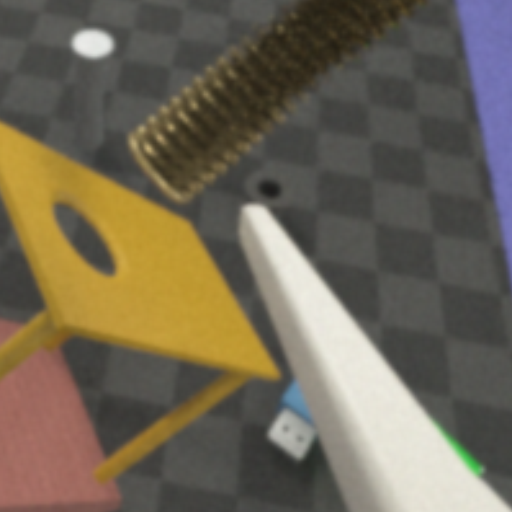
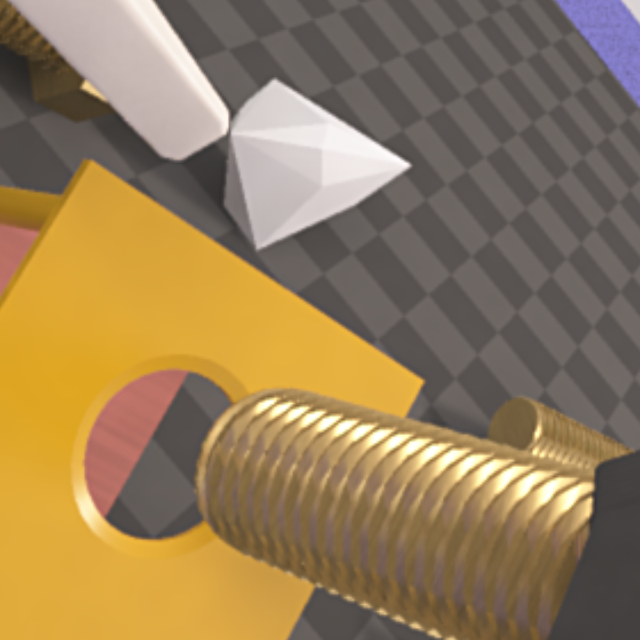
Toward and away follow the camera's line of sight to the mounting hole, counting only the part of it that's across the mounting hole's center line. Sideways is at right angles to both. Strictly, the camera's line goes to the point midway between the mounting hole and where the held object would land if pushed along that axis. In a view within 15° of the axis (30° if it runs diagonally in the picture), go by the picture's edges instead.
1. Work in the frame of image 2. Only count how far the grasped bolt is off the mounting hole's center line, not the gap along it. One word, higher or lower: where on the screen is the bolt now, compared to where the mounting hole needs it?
higher
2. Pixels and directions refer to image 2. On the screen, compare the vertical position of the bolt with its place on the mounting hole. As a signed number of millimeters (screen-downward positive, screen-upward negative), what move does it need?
+2.5 mm
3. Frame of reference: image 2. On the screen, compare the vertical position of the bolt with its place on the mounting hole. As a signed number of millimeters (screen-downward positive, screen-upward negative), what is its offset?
-2.5 mm
